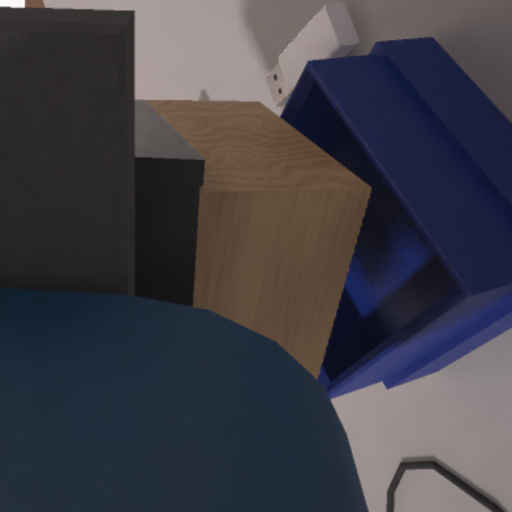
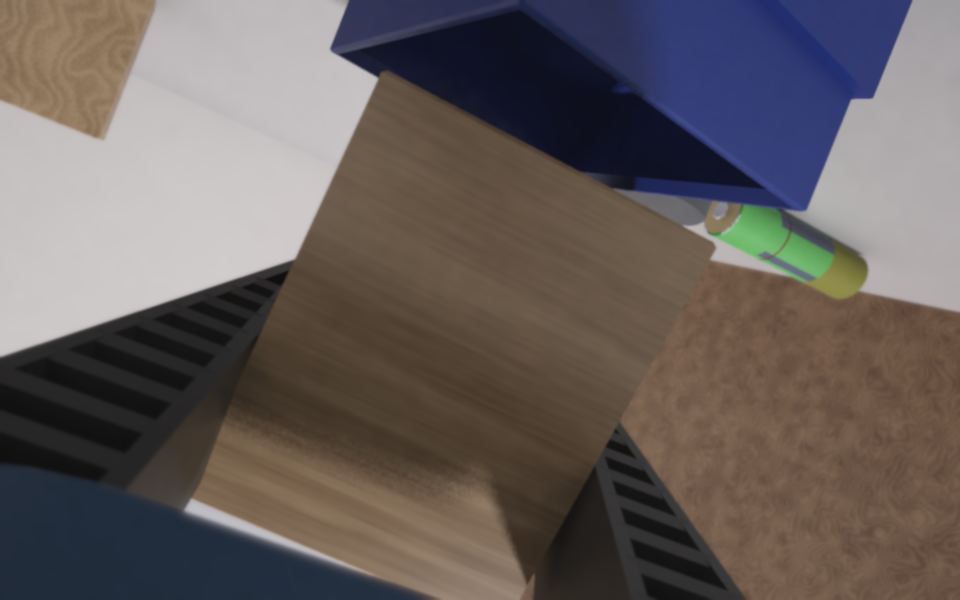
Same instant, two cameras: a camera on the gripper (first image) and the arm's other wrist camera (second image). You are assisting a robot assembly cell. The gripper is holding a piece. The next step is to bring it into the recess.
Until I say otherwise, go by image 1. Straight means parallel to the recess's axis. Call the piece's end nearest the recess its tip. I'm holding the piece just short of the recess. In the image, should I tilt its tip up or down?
Up
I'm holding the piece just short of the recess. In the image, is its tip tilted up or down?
Down
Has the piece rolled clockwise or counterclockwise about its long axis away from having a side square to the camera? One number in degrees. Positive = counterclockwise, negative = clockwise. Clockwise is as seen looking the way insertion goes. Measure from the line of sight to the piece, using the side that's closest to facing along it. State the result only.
-32
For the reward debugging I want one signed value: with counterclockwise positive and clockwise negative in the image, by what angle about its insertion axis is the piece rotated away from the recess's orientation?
27°
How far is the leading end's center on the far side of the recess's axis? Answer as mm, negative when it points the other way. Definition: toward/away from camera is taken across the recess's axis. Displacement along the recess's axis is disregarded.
3.4
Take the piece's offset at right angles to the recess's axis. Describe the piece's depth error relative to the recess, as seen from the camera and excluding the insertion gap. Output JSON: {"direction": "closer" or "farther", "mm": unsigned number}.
{"direction": "farther", "mm": 3.4}
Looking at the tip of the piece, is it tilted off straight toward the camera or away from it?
Toward
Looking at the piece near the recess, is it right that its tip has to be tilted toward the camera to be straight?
No
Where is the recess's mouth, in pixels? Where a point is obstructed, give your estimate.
(316, 240)
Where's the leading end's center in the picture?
(285, 236)
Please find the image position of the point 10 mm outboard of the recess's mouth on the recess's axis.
(279, 249)
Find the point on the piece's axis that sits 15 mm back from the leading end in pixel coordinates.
(226, 239)
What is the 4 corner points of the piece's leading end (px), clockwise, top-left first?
(261, 104), (371, 188), (314, 392), (233, 265)
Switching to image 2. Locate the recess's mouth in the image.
(550, 126)
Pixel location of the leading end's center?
(533, 162)
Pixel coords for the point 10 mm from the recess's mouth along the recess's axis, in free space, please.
(527, 183)
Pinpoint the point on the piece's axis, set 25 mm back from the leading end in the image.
(467, 292)
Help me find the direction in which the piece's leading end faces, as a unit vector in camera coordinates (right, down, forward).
[0.45, -0.88, -0.14]
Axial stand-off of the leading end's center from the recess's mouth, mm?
5.6 mm
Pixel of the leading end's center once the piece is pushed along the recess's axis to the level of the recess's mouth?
(545, 131)
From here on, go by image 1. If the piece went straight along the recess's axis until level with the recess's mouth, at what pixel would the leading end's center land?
(305, 232)
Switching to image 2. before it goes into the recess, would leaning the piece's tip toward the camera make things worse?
yes
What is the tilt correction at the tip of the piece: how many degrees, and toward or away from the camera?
8° away from the camera
